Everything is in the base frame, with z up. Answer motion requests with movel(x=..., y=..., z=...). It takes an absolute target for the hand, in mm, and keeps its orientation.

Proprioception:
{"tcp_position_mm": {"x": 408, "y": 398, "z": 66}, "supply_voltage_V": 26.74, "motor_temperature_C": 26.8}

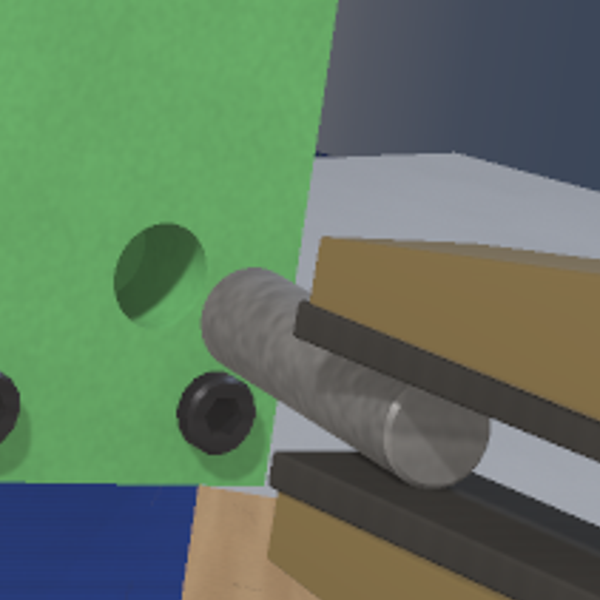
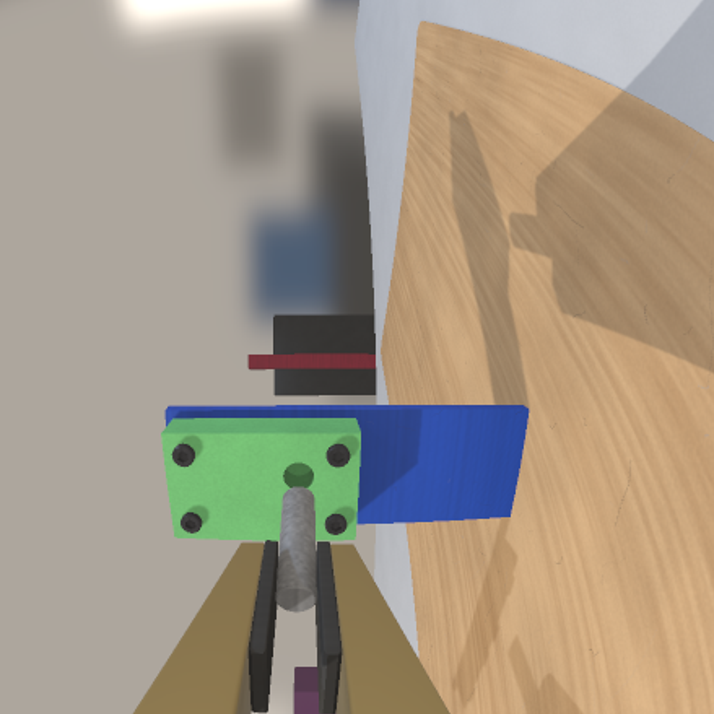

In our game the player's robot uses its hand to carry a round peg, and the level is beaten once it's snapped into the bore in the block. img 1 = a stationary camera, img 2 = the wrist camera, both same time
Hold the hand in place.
movel(x=408, y=398, z=66)
